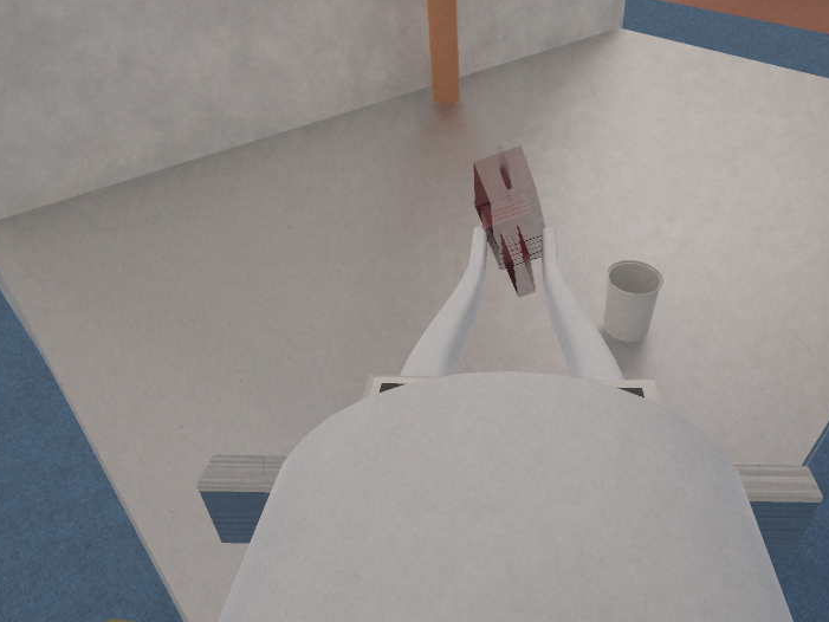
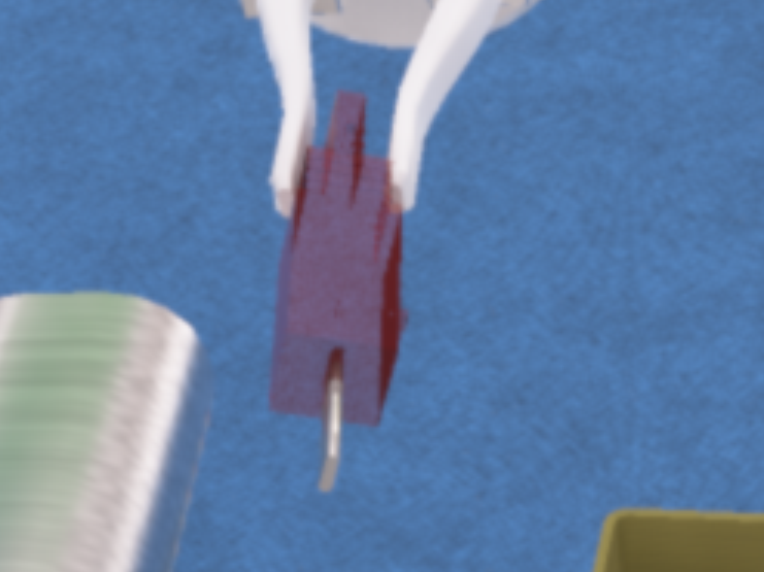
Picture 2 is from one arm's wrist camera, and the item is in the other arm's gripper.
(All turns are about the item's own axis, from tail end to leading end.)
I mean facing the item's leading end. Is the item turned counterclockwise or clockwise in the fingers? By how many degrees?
clockwise, 20 degrees
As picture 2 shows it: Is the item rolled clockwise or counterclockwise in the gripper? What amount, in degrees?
clockwise, 20 degrees
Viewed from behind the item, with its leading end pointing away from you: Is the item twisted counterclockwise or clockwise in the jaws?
counterclockwise
